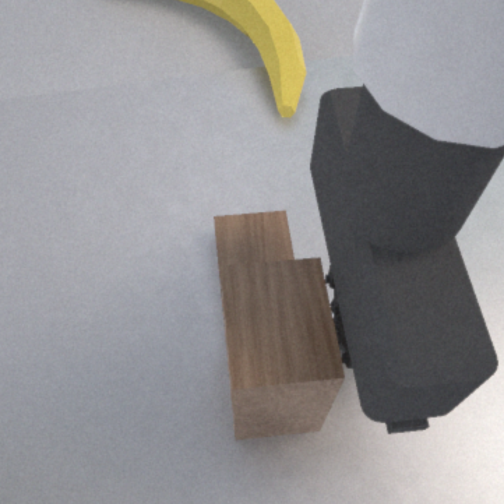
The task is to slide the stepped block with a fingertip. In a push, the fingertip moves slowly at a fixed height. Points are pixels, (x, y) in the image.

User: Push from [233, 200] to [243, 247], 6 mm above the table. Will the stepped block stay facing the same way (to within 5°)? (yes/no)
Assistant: yes
